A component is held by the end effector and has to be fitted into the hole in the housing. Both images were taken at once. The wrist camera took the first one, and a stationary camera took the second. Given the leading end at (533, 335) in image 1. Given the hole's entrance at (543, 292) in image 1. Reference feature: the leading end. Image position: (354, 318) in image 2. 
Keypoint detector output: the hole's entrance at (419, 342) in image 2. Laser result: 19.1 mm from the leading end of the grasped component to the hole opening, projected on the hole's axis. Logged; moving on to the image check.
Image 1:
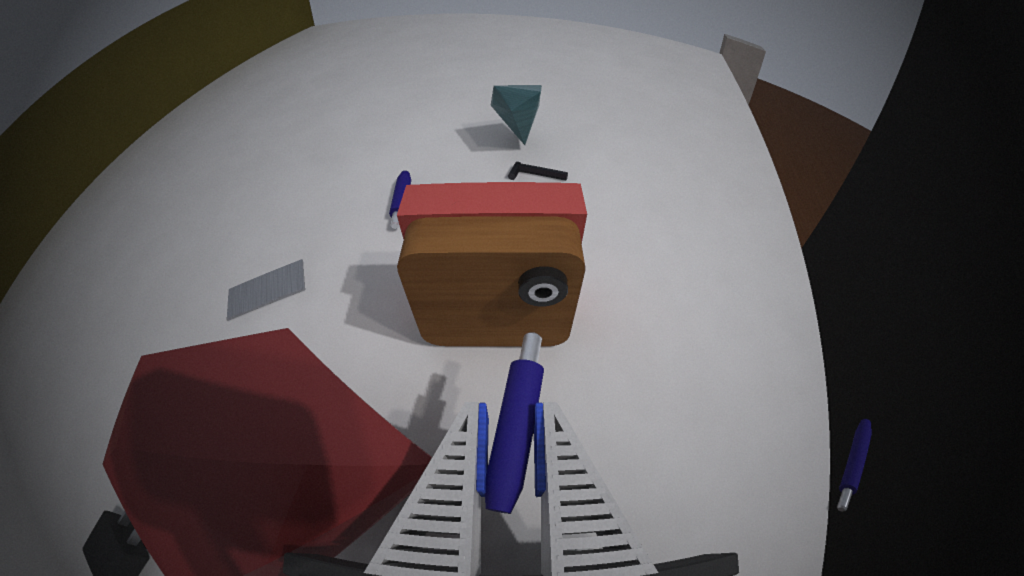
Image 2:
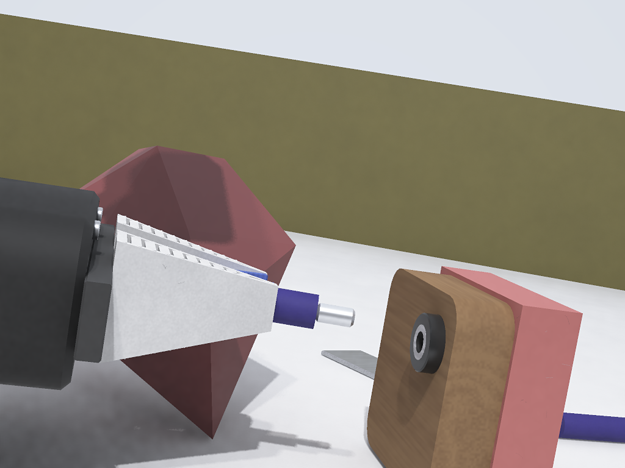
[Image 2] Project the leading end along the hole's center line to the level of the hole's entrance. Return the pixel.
(417, 326)

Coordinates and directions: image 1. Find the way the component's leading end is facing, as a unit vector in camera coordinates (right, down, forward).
[0.19, -0.78, 0.59]

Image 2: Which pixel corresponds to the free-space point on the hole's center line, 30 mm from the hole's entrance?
(318, 329)

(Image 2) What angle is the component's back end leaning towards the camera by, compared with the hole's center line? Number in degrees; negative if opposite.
-10.6

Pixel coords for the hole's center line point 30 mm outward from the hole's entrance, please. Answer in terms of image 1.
(548, 373)

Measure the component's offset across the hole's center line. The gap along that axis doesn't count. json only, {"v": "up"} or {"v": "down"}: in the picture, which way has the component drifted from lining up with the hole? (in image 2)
{"v": "up"}

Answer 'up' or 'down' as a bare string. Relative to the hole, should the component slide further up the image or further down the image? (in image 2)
down

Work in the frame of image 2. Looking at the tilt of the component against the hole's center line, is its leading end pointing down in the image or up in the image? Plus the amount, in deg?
2.6° down

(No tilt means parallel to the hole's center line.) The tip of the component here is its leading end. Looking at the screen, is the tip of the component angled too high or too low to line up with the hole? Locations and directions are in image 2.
Too low

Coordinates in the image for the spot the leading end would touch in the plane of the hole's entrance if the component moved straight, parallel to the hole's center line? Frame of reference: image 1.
(531, 286)

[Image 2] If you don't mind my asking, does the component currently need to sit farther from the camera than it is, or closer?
closer

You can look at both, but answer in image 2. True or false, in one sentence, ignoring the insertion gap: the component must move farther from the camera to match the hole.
False, it must not move farther from the camera.

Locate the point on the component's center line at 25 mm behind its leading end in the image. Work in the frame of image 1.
(518, 412)
